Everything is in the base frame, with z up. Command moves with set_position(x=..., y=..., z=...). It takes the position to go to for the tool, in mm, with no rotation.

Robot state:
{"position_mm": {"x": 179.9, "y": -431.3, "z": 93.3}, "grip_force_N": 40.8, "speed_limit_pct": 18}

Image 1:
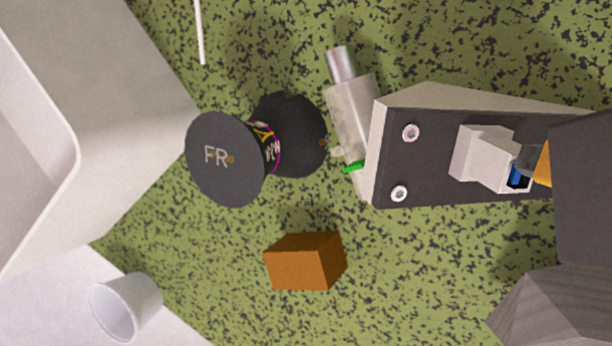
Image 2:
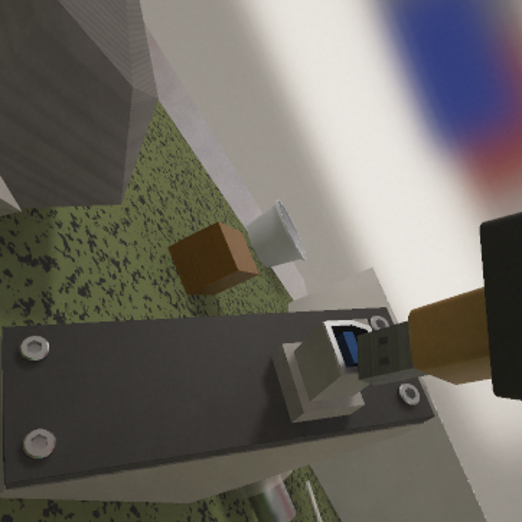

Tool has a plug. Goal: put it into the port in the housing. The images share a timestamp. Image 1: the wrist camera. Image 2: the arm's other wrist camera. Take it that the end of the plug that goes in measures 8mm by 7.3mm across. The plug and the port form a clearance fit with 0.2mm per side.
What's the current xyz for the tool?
{"x": 179.9, "y": -431.3, "z": 93.3}
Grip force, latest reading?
40.8 N
